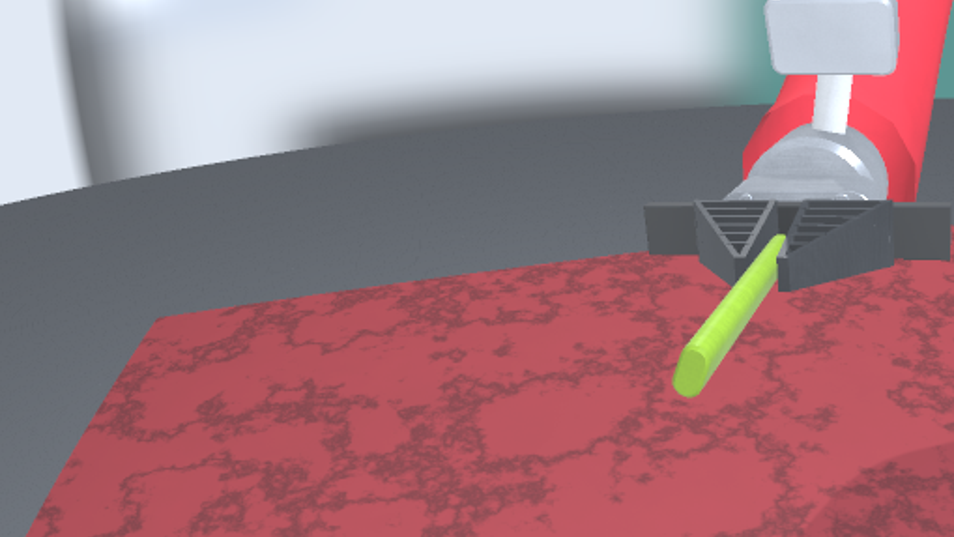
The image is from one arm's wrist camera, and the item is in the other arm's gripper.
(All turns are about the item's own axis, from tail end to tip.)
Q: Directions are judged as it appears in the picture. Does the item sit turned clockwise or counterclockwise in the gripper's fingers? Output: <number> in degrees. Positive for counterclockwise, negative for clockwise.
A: -22
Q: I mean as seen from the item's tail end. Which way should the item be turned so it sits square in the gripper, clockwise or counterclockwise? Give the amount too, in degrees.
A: clockwise, 22°
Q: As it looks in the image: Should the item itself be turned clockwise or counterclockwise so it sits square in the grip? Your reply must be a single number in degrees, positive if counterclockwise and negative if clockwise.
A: 22
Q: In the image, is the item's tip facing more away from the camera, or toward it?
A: toward
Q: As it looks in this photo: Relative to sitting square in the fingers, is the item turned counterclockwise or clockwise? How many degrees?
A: clockwise, 22°
